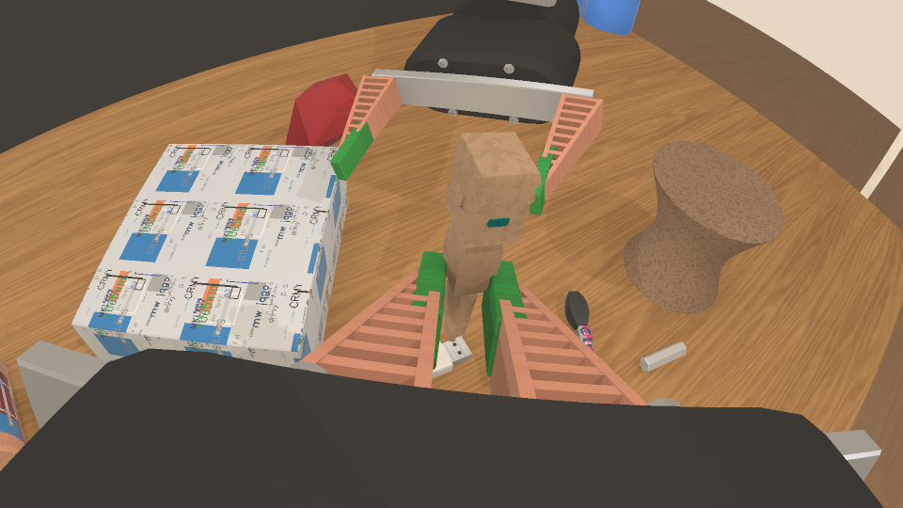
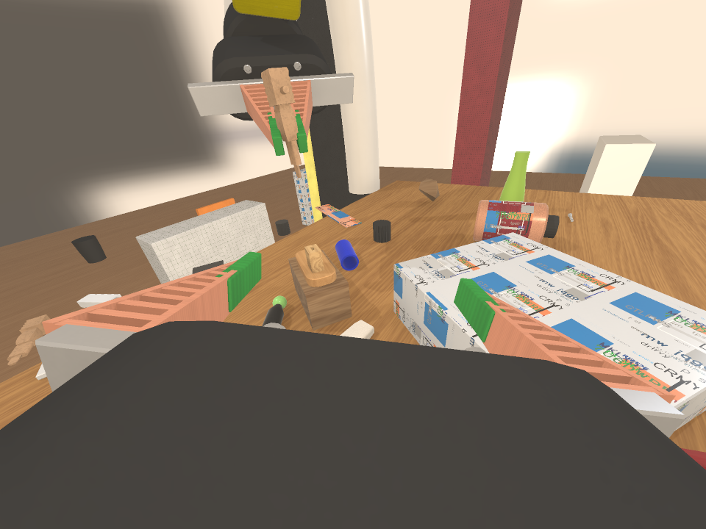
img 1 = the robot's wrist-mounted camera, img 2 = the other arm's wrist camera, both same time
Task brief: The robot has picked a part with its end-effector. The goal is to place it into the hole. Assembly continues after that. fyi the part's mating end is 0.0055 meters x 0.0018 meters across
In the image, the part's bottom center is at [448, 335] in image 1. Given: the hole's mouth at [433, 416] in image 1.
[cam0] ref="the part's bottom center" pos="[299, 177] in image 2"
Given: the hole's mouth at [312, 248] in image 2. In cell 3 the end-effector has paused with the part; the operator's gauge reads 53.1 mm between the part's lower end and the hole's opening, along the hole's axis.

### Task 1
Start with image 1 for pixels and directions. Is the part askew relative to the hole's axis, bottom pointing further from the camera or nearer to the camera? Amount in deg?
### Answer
Nearer, 1 degree
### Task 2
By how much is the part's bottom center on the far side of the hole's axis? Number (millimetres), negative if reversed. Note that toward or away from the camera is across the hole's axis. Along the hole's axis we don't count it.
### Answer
+0.2
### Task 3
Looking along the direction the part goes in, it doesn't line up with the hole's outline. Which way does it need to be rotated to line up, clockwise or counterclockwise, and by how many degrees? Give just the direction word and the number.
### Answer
clockwise 12
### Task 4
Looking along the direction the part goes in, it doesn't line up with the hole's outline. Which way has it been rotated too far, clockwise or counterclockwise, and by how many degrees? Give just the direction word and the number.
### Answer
counterclockwise 12
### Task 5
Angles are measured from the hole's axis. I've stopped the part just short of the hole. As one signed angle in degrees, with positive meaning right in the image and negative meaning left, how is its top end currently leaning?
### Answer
3°
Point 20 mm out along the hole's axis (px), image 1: [437, 392]
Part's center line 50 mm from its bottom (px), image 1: [490, 186]
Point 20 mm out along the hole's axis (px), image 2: [308, 224]
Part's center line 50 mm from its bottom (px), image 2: [277, 87]
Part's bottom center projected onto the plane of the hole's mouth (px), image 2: [312, 248]
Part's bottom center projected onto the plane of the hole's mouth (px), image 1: [433, 416]
